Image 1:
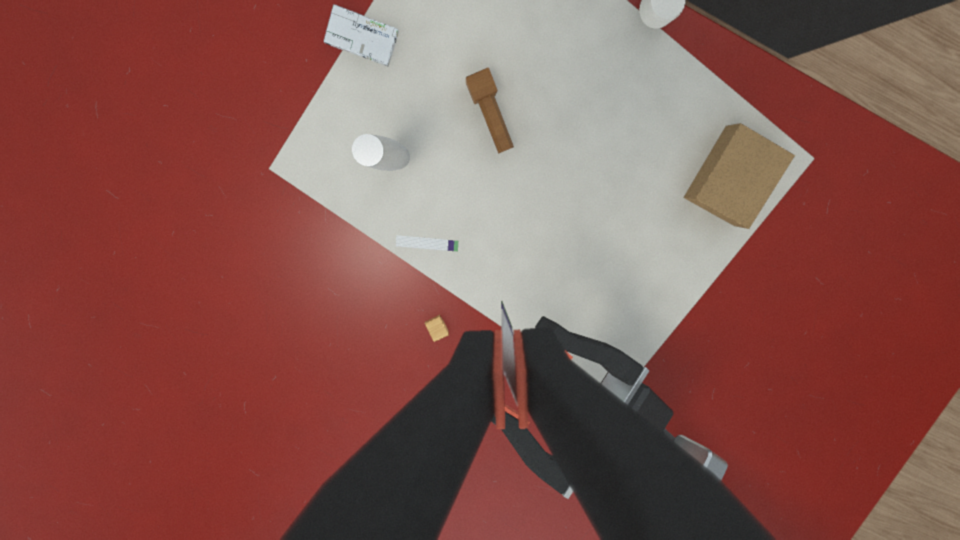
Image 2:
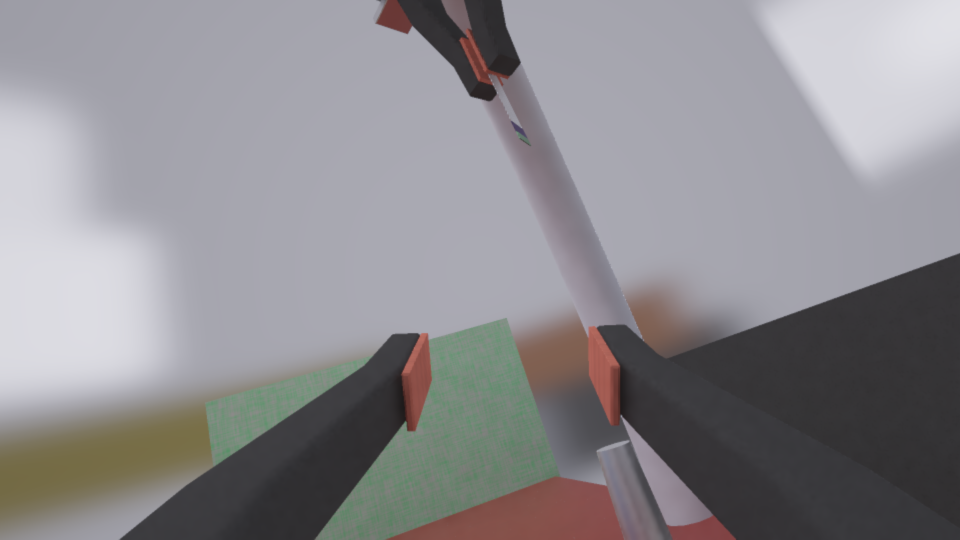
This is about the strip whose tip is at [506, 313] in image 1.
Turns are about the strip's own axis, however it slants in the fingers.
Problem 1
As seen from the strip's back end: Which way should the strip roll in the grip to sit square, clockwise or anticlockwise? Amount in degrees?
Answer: 18° clockwise
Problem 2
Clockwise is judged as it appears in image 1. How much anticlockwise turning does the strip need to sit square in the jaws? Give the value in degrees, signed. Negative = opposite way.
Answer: -18
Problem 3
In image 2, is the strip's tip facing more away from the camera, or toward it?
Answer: toward
